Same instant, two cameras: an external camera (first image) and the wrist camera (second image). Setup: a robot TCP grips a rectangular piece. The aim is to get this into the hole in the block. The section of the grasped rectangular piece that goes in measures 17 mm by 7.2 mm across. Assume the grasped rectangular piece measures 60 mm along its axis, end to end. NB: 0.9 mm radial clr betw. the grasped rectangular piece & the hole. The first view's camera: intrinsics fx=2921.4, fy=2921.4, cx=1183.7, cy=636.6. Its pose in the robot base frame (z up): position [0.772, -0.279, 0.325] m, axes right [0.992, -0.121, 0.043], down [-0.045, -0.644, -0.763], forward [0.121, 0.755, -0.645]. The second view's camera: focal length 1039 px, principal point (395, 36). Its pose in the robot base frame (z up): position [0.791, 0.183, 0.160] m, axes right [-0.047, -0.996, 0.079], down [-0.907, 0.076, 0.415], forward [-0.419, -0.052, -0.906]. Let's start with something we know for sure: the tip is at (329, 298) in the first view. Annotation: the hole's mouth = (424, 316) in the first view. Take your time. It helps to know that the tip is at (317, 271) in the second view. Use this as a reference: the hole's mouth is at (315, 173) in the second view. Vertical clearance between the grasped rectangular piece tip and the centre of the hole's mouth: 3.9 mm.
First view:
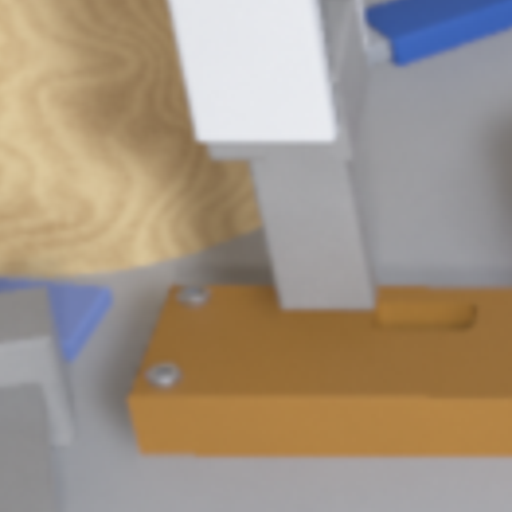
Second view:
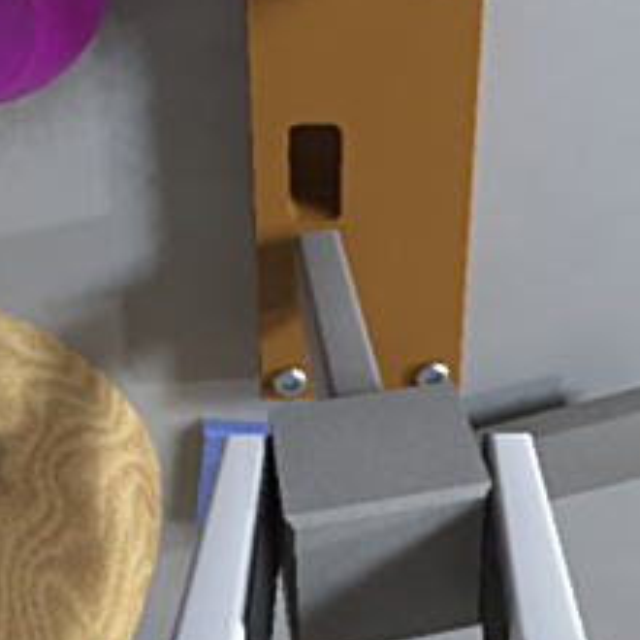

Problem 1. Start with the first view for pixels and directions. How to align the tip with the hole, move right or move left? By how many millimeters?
Right, 16 mm
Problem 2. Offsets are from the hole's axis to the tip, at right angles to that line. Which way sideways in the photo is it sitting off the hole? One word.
left
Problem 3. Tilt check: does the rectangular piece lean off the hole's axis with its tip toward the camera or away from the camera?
Away
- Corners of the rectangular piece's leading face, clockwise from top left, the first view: (288, 287), (375, 287), (371, 309), (283, 309)
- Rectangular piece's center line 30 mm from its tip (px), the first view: (303, 170)
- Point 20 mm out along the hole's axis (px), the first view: (411, 224)
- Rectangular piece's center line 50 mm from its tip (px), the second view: (375, 513)
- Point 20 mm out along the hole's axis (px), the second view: (316, 246)
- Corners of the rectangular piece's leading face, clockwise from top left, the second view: (297, 234), (334, 230), (336, 307), (300, 312)
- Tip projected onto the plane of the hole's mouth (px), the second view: (317, 257)
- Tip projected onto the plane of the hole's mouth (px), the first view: (332, 315)
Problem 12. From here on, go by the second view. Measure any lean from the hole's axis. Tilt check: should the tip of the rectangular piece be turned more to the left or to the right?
right
